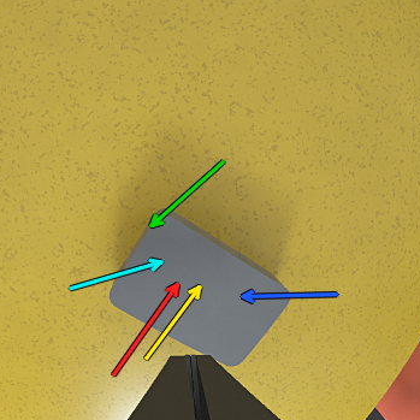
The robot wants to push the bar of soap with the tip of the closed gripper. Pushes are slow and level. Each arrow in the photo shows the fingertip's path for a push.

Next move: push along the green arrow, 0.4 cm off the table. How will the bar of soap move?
It slides, and turns counterclockwise by about 35° (seen from above).
